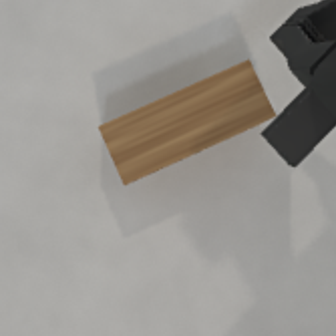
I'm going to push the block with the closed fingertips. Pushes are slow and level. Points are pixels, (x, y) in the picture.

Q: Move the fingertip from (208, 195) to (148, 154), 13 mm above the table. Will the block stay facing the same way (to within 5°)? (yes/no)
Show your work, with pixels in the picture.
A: In the picture, it goes mostly left.
The center of mass is at (183, 125).
The push's line passes below the center of mass.
Pushing left, below the center of mass, turns it clockwise.
Answer: no
